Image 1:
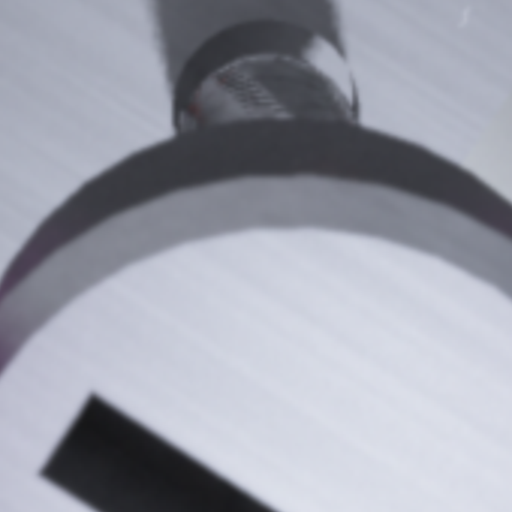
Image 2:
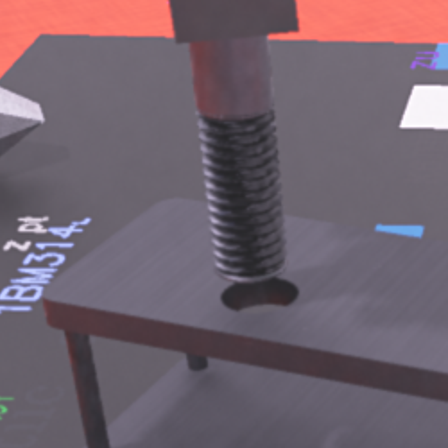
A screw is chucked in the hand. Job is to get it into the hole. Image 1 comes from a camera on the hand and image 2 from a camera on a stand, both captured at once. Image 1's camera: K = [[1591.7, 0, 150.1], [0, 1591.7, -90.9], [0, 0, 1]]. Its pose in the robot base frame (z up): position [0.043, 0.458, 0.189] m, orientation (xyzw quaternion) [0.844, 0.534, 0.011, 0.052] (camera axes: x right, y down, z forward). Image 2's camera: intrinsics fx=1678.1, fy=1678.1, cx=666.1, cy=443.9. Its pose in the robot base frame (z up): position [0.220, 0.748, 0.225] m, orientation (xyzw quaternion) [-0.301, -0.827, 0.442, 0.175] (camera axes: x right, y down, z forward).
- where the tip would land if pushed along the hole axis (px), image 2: (254, 295)
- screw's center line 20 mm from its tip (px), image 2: (242, 181)
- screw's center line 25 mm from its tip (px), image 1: (273, 223)
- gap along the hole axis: 6.6 mm
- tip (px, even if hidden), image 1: (269, 143)
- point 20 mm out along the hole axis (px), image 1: (274, 172)
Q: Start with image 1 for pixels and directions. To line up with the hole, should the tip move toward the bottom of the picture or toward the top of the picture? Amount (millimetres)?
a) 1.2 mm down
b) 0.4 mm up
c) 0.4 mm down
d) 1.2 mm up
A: d
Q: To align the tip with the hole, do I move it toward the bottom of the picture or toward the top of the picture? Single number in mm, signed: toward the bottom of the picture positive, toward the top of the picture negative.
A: -1.2
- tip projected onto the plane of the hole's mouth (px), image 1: (266, 125)
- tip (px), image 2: (251, 268)
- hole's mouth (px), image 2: (259, 294)
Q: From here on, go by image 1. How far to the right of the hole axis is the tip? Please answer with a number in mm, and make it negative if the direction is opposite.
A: 0.1
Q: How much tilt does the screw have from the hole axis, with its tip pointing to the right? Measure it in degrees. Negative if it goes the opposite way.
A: 1
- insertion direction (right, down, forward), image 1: [0.04, -0.10, 0.99]
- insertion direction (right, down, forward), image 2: [-0.02, 0.84, 0.55]
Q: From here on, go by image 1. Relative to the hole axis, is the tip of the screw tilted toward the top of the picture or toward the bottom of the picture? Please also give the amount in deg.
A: 1 degree down
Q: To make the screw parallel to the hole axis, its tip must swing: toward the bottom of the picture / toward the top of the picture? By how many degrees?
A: 1 degree up
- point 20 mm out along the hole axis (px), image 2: (249, 210)
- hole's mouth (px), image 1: (265, 112)
